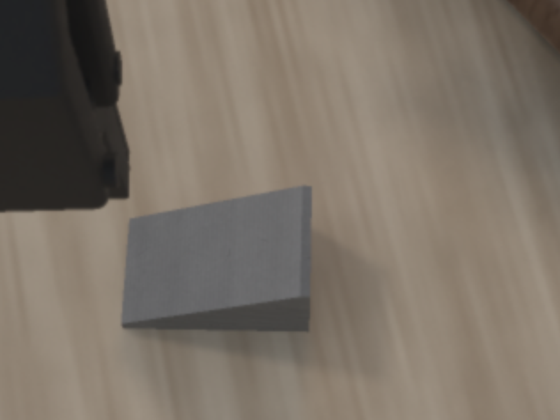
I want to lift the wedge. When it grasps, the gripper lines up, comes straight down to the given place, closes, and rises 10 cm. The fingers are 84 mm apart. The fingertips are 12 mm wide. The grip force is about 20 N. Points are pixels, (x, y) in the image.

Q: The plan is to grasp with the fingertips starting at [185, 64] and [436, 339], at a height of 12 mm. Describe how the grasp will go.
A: It slips out as the fingers close.
